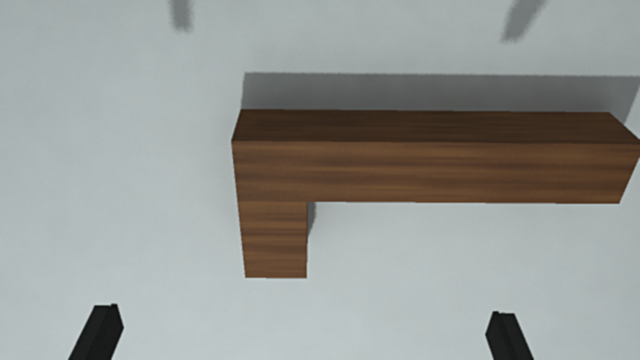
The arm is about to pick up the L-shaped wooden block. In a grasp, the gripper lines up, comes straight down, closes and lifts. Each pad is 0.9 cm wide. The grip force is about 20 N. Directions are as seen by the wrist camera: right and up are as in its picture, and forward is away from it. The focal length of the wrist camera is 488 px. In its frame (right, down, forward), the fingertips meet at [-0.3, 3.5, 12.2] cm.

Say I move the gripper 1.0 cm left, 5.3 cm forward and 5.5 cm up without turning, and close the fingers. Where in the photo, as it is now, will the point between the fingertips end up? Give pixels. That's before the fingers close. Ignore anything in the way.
[283, 123]

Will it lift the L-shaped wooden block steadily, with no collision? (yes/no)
no
